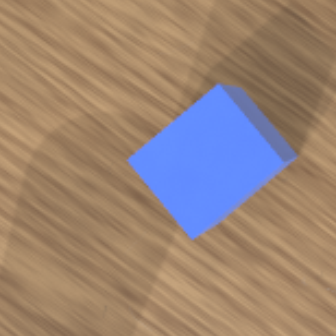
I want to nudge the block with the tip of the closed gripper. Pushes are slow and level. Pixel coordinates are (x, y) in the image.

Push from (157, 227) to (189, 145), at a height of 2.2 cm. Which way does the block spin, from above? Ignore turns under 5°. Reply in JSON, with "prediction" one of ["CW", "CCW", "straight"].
{"prediction": "CW"}

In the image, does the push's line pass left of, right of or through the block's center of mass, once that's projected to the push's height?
Left of it

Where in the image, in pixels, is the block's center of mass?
(218, 158)
